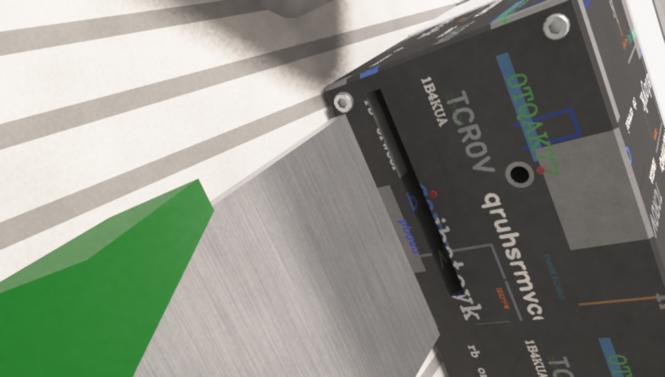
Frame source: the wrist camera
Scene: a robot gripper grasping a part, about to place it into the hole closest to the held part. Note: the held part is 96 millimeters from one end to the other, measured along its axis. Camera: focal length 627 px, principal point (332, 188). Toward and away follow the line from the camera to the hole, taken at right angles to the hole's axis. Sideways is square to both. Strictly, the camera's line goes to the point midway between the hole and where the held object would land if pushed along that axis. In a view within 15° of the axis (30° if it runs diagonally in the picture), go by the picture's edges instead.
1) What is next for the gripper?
It's lined up and straight, so push it straight in.
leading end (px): (388, 230)
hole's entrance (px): (416, 197)
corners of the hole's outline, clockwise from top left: (364, 94), (380, 88), (465, 294), (449, 296)
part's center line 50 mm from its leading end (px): (283, 349)
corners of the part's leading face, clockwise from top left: (331, 118), (345, 113), (440, 334), (426, 335)
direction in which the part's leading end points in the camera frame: [0.48, -0.41, 0.78]
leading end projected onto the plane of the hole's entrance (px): (416, 196)
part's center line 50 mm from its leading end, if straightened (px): (284, 350)
